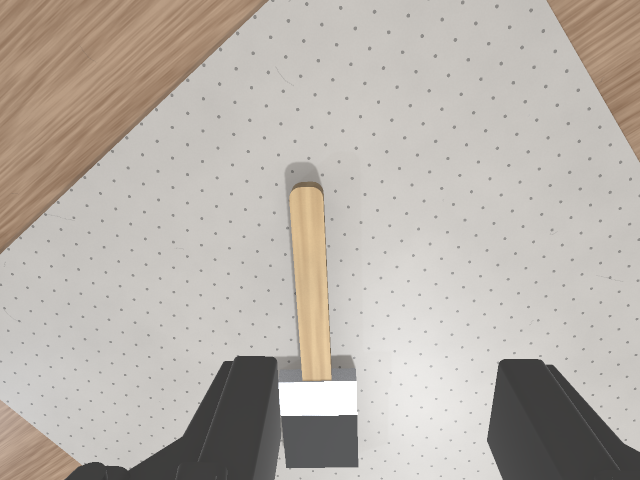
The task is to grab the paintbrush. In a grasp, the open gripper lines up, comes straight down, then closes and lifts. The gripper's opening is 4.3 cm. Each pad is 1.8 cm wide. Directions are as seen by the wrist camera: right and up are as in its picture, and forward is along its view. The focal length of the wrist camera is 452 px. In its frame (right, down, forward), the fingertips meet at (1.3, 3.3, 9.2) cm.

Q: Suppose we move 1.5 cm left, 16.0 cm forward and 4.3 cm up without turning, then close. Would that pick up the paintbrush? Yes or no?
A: Yes
